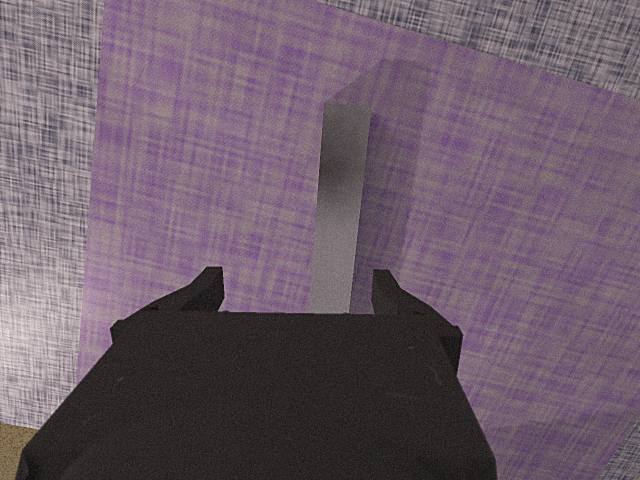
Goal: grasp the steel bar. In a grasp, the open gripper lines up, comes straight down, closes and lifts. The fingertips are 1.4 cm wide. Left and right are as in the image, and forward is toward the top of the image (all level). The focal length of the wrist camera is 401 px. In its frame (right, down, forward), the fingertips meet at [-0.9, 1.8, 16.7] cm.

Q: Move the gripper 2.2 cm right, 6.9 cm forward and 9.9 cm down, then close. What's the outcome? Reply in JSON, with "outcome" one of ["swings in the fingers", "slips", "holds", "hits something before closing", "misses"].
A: {"outcome": "swings in the fingers"}

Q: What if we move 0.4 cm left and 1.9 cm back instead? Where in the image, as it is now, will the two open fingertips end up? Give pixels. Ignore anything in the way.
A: [218, 321] and [361, 323]

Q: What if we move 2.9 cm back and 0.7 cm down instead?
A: [232, 334] and [367, 336]

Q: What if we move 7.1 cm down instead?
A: [252, 229] and [358, 230]

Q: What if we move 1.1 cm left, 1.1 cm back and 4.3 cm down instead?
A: [224, 265] and [341, 267]
